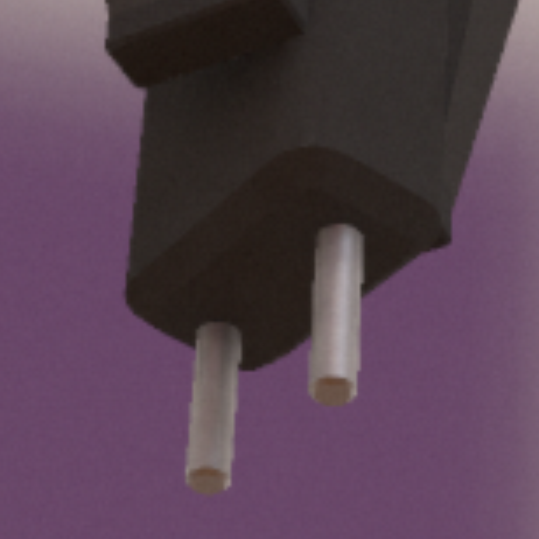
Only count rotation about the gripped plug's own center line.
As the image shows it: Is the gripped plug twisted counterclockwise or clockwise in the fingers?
Counterclockwise
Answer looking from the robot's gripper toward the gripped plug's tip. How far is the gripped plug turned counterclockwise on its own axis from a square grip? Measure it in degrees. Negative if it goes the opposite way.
-25.5
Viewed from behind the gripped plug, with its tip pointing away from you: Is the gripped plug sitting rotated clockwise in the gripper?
Yes
